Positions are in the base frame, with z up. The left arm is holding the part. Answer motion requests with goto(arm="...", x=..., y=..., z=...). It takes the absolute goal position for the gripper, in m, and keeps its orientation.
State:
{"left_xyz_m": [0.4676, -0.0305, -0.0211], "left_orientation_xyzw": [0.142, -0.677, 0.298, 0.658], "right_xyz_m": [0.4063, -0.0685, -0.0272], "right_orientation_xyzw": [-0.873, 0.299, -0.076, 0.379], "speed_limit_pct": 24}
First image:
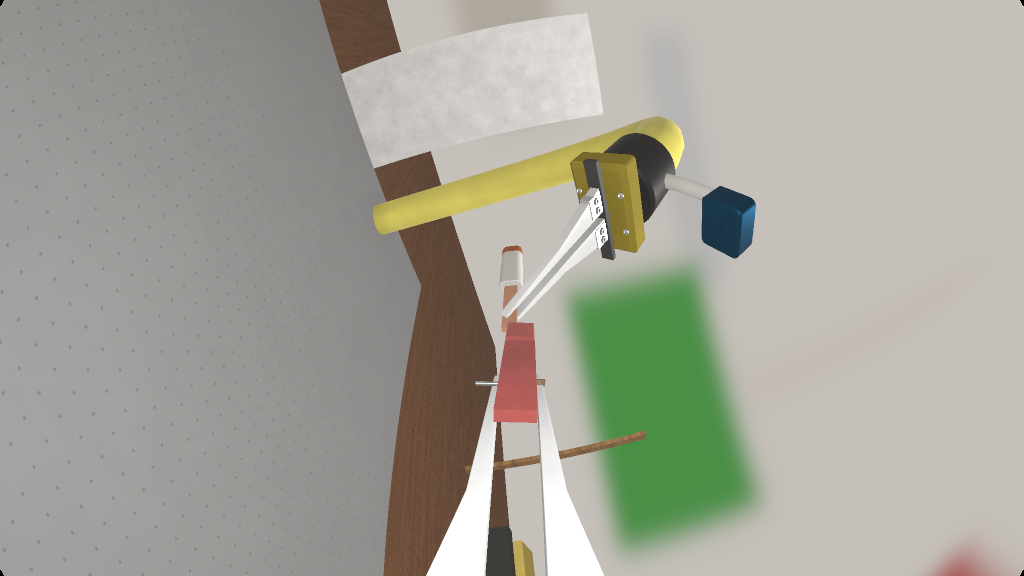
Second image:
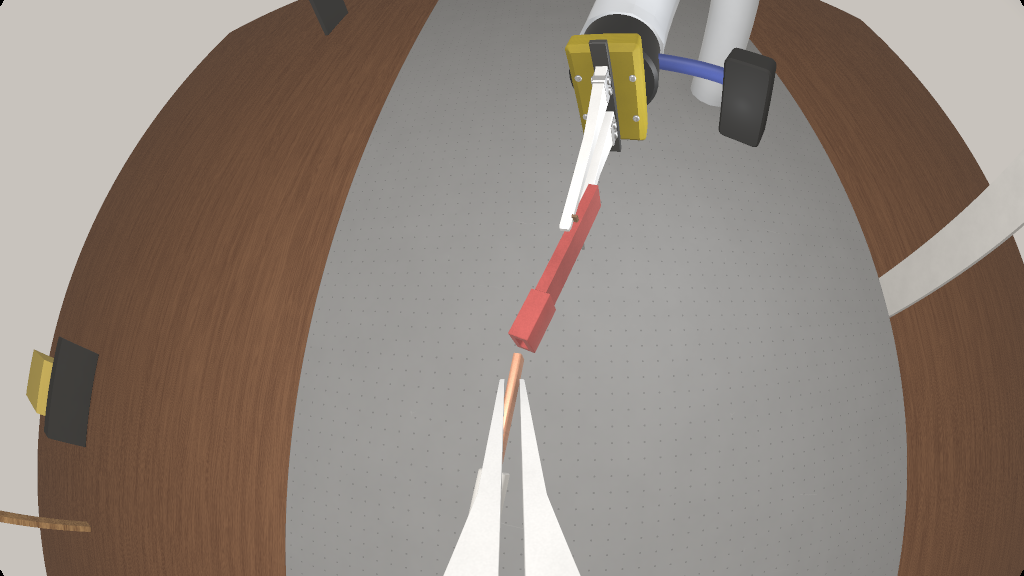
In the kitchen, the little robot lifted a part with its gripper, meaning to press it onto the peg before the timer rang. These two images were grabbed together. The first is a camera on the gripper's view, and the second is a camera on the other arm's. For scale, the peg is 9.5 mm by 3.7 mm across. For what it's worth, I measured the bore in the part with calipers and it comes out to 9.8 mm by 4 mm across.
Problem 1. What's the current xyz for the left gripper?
[0.4676, -0.0305, -0.0211]
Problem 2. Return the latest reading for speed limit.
24%
